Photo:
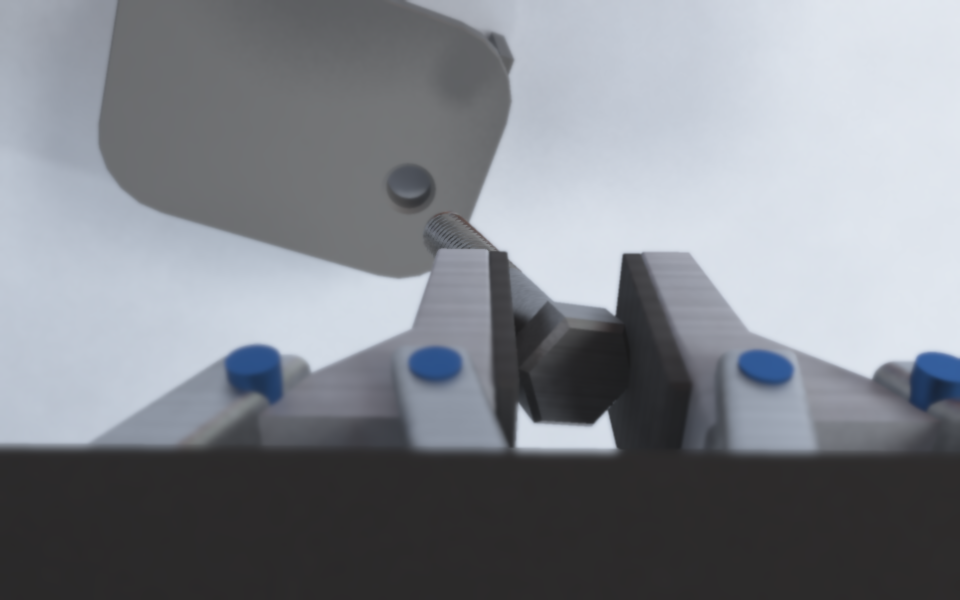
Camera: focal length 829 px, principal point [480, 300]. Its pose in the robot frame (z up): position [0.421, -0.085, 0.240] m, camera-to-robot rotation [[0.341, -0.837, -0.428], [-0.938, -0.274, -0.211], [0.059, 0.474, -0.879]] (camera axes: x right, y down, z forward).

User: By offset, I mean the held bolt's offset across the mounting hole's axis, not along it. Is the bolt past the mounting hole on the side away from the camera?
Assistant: No
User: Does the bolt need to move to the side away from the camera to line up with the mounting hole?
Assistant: Yes
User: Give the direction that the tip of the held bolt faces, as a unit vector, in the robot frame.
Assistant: [-0.18, 0.22, -0.96]
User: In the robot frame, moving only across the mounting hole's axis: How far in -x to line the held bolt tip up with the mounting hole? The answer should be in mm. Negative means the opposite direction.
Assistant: +9.1
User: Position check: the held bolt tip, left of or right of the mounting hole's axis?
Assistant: right
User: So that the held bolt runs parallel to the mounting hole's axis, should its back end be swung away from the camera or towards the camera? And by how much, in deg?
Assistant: 6° away
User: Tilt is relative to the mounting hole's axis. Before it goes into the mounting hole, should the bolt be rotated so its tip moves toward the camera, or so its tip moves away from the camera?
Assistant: It should be rotated so its tip moves toward the camera.
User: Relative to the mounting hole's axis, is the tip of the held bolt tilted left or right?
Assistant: left
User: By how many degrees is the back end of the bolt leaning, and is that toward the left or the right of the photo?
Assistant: 15°, toward the right.
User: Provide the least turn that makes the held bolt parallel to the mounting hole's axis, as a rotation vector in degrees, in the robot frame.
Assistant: [-13, -10, 0]
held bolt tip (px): [445, 234]
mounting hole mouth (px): [408, 189]
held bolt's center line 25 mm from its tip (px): [499, 290]
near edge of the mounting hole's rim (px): [408, 167]
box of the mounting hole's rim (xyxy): [386, 167, 431, 210]
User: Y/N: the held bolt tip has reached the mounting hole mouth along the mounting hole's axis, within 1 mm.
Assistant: no
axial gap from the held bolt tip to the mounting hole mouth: 39.6 mm
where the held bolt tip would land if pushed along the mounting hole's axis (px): [441, 154]
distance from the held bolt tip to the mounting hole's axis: 9.9 mm
